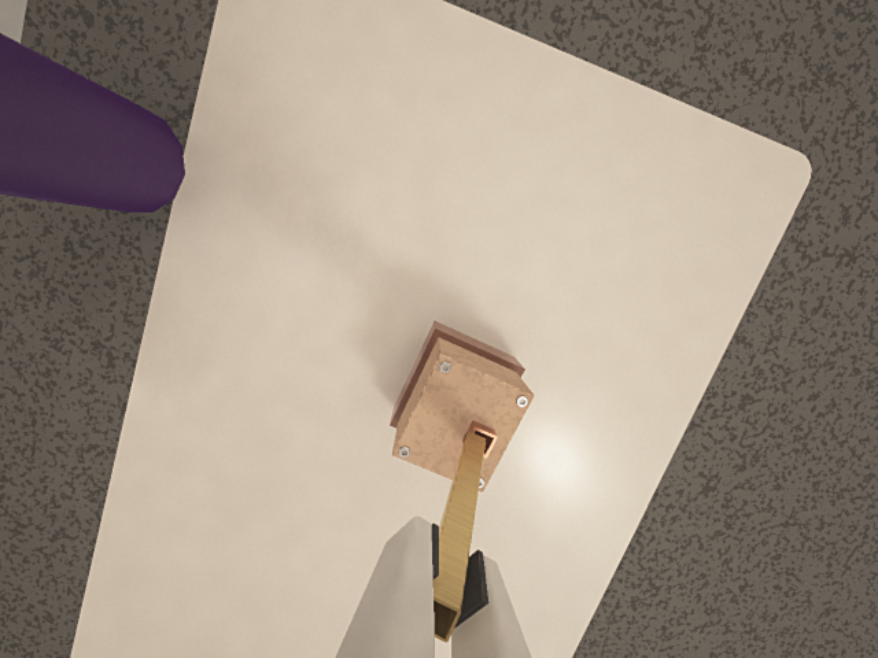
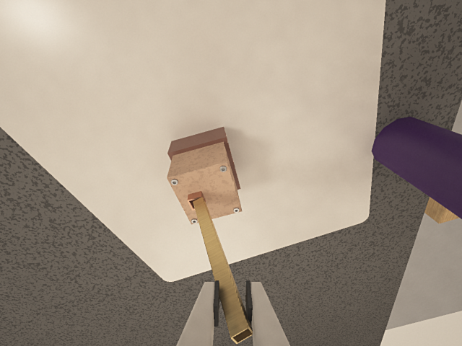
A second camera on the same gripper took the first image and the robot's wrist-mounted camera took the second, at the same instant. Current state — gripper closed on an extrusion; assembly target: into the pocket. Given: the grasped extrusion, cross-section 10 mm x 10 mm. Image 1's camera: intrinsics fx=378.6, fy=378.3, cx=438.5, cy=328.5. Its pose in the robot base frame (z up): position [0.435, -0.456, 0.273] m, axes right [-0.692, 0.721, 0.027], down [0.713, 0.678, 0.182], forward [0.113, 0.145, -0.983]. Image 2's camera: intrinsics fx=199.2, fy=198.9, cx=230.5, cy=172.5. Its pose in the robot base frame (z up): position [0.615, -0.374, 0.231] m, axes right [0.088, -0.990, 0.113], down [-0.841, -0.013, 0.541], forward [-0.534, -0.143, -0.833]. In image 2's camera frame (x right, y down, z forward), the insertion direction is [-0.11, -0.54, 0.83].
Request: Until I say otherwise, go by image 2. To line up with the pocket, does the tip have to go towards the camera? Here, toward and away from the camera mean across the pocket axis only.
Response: No
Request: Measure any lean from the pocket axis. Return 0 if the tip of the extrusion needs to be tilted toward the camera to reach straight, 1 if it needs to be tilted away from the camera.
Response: 0
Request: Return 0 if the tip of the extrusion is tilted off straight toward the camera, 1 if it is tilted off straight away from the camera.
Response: 1
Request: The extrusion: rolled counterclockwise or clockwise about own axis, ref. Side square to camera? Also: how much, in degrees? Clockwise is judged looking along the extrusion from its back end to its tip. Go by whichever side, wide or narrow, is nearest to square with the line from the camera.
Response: Can't tell exactly from this view: somewhere between 1° clockwise and 29° counterclockwise. I'd look again from closer, or from another side.
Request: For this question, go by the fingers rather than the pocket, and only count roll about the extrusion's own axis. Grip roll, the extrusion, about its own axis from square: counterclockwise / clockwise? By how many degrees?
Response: 19° counterclockwise
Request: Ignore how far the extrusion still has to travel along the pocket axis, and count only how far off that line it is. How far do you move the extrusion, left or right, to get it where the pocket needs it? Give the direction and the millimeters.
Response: 3 mm left
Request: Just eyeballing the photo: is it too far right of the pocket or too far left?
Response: It's too far right.
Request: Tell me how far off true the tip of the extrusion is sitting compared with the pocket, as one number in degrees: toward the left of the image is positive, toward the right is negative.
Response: 12°
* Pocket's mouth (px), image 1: (480,442)
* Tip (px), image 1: (474,443)
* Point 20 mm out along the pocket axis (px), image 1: (486,462)
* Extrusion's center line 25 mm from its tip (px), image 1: (469,464)
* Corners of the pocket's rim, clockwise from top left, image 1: (476,430), (493,438), (484,454), (467,447)
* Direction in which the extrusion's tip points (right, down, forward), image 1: [0.18, -0.10, 0.98]
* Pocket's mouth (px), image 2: (196,203)
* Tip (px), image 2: (199,202)
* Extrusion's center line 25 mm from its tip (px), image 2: (205,220)
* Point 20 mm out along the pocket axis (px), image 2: (195,219)
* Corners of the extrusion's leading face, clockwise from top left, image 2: (192,201), (202,196), (206,204), (197,208)
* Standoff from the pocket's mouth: 1 mm
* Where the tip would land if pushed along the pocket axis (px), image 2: (199,202)
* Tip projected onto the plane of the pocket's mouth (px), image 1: (473,442)
